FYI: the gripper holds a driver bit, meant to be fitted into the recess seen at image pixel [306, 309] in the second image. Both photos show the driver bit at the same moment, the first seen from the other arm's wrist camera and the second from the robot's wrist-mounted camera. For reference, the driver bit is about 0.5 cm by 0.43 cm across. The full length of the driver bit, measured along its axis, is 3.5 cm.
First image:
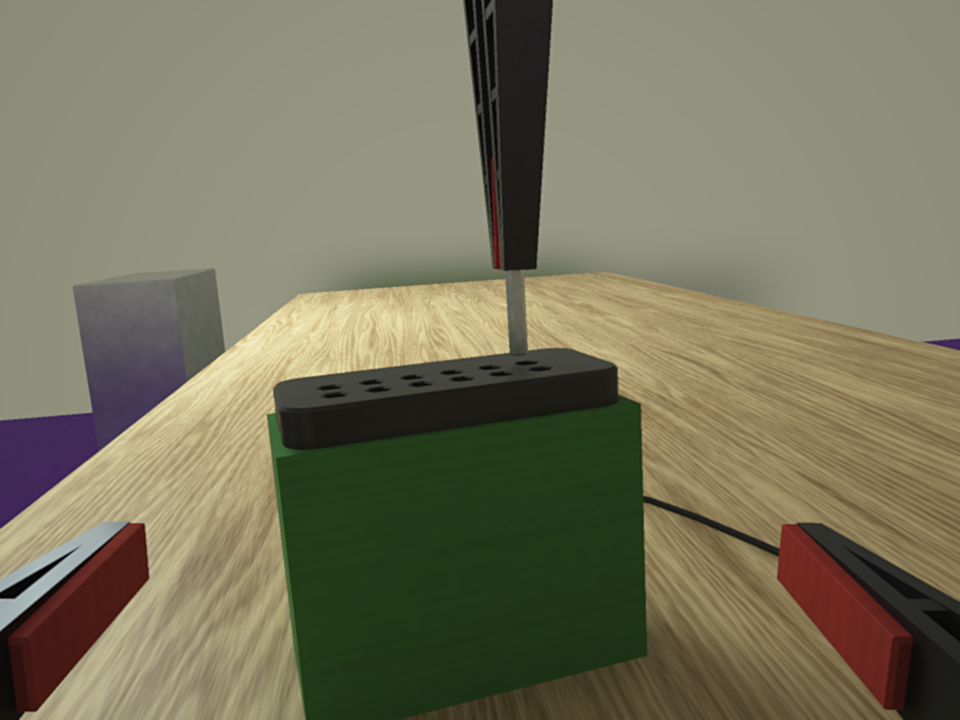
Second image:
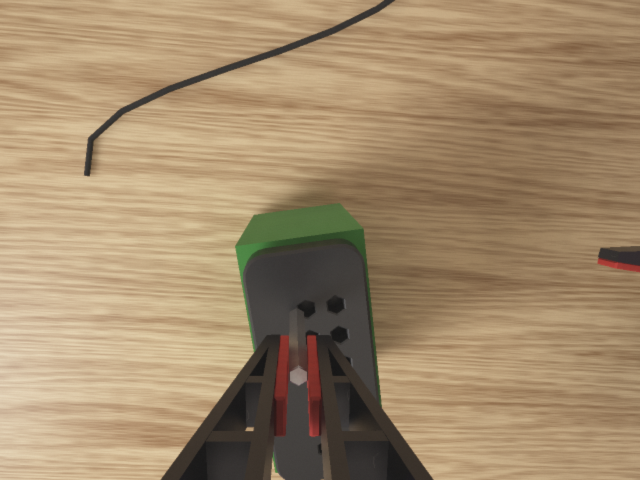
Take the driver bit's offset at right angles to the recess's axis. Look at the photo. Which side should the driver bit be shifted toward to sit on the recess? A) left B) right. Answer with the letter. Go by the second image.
B
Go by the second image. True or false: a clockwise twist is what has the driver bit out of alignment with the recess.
True
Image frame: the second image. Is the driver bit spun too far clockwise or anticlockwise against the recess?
clockwise
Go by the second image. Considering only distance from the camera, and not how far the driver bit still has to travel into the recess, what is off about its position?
It is too far from the camera
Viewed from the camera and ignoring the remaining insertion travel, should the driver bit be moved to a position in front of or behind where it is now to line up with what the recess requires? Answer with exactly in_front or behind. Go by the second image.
in_front
